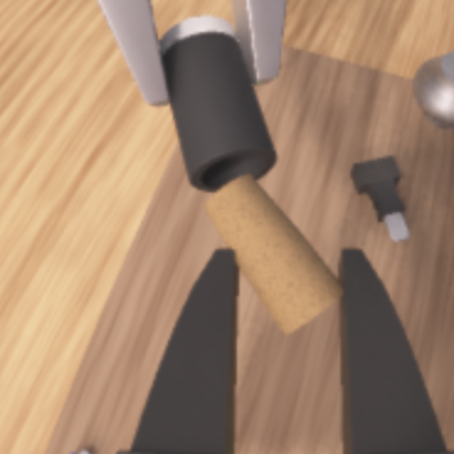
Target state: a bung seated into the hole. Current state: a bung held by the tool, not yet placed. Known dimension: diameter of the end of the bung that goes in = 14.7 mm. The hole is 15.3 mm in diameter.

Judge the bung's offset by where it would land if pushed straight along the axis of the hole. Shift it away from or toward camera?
Away

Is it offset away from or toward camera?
Toward

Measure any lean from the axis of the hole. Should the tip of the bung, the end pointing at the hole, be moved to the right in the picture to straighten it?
Yes

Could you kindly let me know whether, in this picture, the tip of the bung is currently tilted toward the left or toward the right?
The tip is tilted toward the left.

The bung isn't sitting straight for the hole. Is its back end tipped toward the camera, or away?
Away

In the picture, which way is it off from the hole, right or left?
left

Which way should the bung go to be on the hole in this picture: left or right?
right

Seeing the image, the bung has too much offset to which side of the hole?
The left
